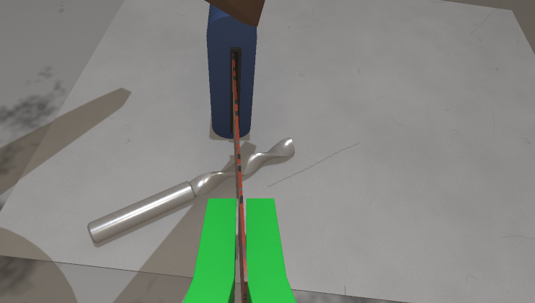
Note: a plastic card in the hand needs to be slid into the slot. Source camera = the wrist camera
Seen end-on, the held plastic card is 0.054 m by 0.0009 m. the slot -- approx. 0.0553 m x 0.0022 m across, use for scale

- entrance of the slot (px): [235, 96]
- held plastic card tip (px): [233, 99]
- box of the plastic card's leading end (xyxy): [232, 55, 235, 133]
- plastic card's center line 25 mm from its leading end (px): [236, 144]
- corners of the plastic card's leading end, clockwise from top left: [232, 55], [234, 55], [235, 133], [233, 133]
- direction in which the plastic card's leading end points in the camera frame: [-0.11, -0.80, 0.59]
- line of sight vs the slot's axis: 48°
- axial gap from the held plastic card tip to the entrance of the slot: 8 mm
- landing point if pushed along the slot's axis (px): [234, 85]

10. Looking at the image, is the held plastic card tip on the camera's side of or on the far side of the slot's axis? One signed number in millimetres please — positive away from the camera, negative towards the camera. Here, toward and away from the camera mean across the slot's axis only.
-8

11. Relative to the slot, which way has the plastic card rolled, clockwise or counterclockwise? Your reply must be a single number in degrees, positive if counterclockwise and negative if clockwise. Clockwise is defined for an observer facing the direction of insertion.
1

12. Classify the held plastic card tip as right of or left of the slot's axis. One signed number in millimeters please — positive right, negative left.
-1

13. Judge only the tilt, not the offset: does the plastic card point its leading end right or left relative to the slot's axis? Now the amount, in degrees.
4° left

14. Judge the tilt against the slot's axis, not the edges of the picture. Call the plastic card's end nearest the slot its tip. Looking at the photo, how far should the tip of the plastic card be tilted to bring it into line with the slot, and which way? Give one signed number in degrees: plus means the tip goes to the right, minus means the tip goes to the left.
4°
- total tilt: 4°
